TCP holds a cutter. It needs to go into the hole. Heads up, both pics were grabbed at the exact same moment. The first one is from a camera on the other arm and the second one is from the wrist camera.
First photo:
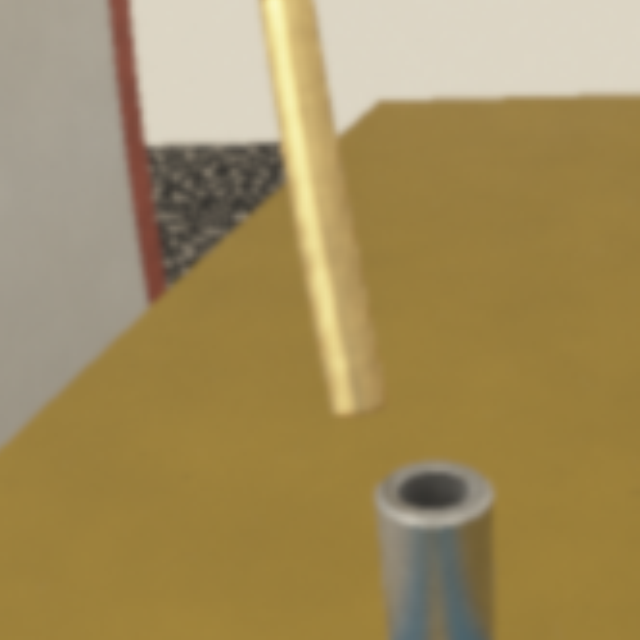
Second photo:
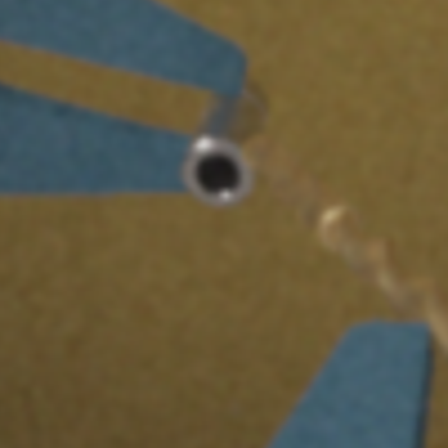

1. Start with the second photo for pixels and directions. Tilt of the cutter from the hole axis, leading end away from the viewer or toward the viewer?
away

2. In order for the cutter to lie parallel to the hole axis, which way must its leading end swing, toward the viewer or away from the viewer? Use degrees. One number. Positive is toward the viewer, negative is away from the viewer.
12.4

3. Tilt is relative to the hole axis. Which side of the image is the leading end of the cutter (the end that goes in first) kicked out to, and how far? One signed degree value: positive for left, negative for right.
15.3°

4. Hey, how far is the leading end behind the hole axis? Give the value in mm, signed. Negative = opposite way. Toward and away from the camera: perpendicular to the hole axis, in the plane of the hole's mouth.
-5.3

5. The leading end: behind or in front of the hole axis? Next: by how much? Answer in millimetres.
5.3 mm in front

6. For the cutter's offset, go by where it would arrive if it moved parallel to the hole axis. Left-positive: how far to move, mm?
3.5 mm

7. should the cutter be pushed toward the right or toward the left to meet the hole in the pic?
toward the left
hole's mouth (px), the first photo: (433, 488)
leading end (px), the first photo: (361, 411)
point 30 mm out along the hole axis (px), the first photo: (419, 17)
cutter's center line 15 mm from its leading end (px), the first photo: (318, 190)
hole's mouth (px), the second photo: (217, 175)
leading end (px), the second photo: (259, 151)
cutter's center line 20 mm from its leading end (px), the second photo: (314, 203)
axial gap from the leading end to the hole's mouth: 3.5 mm
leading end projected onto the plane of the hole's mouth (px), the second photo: (262, 139)
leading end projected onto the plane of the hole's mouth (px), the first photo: (364, 456)

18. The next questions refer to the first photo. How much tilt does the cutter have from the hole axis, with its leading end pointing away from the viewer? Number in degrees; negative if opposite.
-17.8

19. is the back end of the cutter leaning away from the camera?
yes
